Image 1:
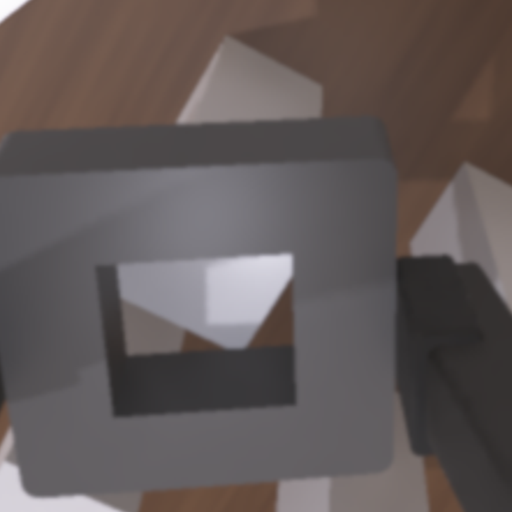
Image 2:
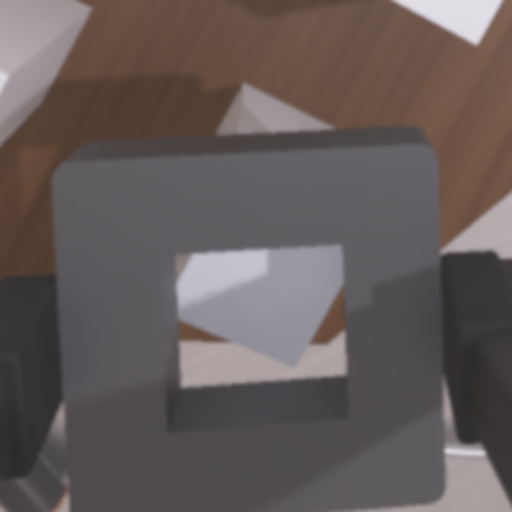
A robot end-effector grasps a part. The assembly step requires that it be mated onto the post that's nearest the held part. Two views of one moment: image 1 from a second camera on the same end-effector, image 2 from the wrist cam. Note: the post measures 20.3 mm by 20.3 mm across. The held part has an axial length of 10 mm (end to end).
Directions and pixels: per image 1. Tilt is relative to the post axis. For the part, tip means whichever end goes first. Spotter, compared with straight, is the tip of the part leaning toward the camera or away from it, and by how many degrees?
Toward the camera, 3°

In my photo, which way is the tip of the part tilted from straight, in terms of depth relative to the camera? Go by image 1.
Toward the camera

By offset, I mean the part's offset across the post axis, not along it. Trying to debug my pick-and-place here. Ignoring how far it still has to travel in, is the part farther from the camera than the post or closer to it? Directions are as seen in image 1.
Closer

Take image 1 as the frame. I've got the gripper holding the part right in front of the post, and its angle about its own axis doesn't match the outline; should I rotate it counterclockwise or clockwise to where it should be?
Rotate it 31° clockwise.

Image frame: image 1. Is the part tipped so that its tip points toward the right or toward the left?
Its tip points toward the left.

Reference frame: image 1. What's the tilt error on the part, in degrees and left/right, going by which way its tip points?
5° left

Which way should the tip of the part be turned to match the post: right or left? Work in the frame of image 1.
Right
